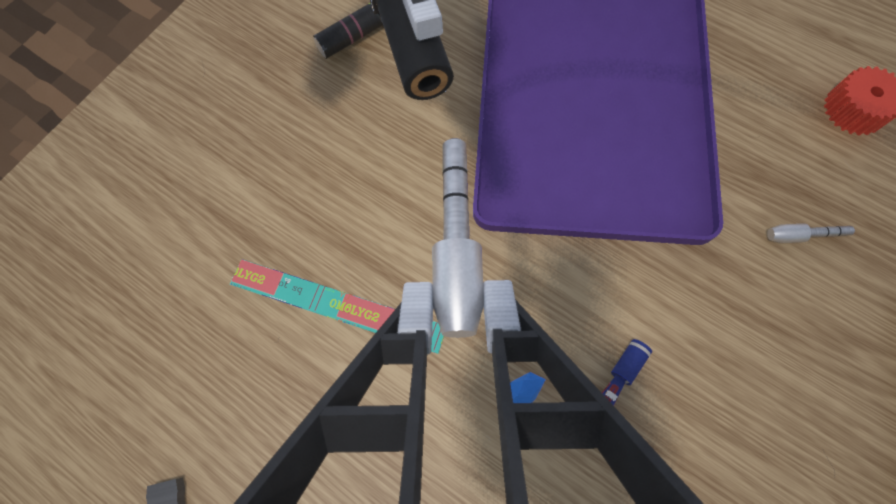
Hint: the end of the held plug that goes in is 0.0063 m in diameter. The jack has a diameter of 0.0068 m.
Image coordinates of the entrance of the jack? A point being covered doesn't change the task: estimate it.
[429, 83]
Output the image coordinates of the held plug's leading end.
[454, 142]
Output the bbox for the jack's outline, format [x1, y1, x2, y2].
[417, 74, 440, 91]
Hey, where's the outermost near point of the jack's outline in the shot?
[426, 75]
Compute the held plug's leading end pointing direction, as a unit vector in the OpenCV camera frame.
[-0.01, -0.93, 0.36]
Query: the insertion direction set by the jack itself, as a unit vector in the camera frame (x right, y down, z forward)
[-0.28, -0.90, 0.34]
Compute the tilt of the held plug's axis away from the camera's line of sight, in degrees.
56.3°
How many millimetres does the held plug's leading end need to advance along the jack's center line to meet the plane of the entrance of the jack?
20.9 mm
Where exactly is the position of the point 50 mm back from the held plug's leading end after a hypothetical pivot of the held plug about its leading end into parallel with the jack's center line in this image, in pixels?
[516, 320]
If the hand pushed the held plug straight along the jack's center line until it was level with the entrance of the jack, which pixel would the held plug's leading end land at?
[432, 80]
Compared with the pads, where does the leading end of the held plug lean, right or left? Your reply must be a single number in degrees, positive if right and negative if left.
0.0
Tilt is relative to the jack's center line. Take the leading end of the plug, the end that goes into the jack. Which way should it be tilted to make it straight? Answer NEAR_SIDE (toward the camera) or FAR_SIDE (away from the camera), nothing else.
NEAR_SIDE
